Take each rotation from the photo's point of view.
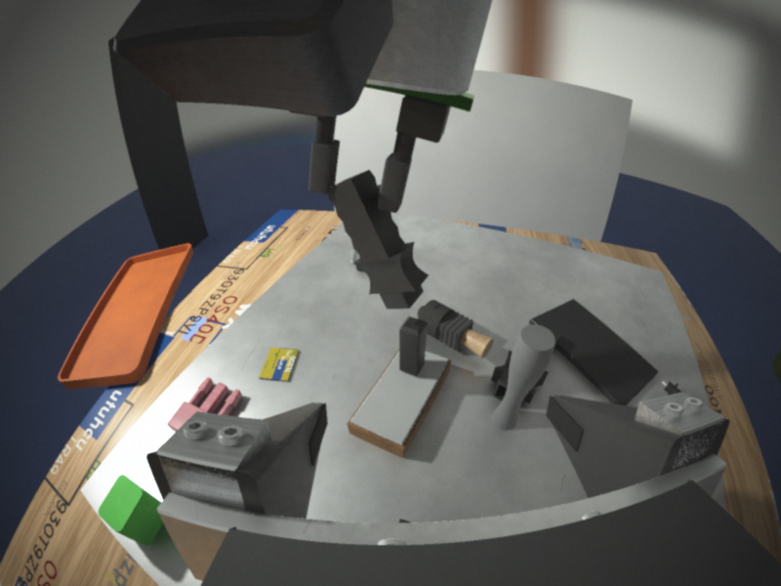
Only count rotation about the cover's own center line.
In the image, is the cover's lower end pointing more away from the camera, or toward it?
Away

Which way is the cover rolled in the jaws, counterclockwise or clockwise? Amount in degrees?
Clockwise, 21°
